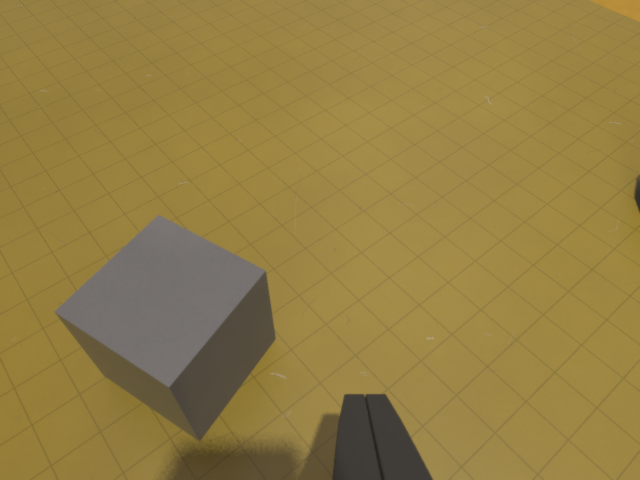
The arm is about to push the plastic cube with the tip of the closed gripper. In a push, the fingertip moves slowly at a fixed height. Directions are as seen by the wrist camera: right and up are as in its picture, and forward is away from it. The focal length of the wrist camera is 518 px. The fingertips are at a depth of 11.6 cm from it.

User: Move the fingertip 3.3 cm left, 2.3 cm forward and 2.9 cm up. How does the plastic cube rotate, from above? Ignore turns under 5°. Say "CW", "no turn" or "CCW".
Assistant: CCW

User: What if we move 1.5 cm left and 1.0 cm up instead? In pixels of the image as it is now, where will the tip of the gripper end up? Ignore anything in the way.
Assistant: (299, 380)
